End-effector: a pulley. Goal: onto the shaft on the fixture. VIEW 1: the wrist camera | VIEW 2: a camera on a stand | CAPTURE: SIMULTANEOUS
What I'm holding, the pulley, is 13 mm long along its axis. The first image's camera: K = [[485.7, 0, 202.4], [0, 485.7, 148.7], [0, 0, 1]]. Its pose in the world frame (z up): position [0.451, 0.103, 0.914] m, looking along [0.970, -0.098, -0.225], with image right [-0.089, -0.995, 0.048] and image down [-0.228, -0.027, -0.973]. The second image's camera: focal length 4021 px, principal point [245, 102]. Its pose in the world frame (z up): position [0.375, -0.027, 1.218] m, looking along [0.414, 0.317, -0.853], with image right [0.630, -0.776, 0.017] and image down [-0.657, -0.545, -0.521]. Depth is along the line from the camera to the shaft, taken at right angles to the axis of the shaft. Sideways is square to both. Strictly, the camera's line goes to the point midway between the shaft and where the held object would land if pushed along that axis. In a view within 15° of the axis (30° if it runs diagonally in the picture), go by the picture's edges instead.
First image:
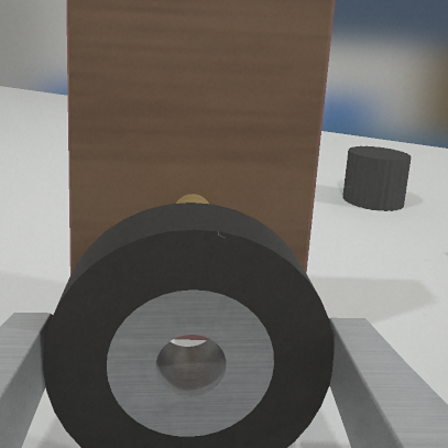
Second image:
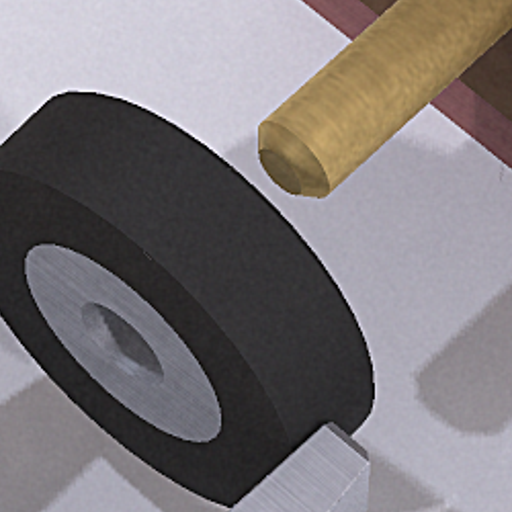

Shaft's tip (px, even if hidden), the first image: [190, 268]
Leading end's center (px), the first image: [188, 319]
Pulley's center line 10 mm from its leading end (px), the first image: [190, 354]
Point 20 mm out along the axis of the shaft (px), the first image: [189, 326]
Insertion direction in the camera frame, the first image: [-0.01, -0.23, 0.97]
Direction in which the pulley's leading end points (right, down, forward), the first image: [-0.06, -0.22, 0.97]
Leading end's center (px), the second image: [206, 259]
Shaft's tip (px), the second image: [280, 171]
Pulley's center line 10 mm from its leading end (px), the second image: [141, 325]
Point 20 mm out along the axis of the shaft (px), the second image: [141, 296]
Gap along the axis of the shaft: 10.5 mm
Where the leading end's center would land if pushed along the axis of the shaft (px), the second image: [278, 195]
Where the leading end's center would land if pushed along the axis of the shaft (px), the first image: [189, 290]

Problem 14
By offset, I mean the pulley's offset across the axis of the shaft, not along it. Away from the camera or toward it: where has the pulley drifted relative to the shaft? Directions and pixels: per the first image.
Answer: Away from it

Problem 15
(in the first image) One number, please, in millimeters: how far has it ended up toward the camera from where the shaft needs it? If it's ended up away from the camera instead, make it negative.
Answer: -4.8 mm

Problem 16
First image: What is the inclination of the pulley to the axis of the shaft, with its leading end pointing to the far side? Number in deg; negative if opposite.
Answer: 0.1

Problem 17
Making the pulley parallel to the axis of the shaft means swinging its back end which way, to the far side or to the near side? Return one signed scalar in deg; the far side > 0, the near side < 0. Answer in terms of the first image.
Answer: 0.1

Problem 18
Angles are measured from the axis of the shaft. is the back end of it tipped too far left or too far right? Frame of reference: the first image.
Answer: right

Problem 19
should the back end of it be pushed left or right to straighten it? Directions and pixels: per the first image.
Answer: left

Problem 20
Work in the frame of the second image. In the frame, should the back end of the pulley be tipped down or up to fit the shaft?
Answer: up

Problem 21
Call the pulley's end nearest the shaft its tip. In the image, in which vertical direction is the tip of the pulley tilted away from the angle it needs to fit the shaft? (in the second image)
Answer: Up
